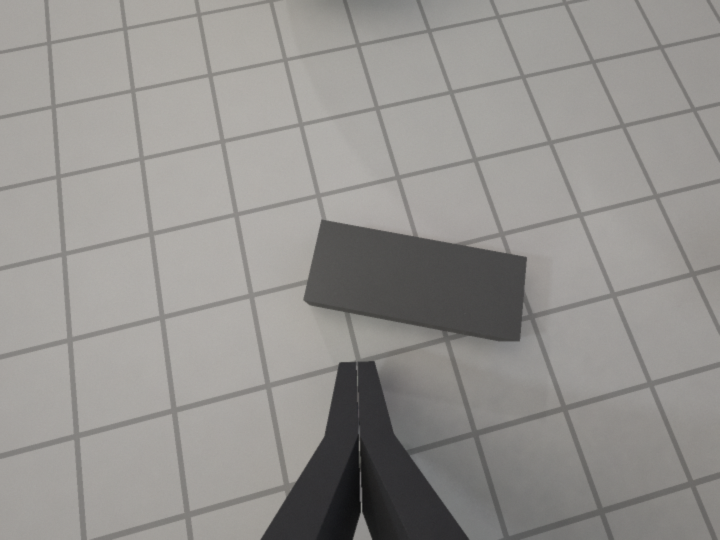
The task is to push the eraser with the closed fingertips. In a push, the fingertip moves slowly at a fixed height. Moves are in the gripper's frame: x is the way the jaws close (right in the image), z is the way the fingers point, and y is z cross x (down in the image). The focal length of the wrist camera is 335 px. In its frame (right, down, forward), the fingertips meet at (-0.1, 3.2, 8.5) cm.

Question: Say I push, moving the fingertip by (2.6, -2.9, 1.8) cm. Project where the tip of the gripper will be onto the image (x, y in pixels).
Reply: (448, 263)

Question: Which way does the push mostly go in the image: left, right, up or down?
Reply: up

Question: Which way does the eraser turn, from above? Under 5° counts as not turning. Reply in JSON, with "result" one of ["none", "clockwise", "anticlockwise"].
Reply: {"result": "anticlockwise"}
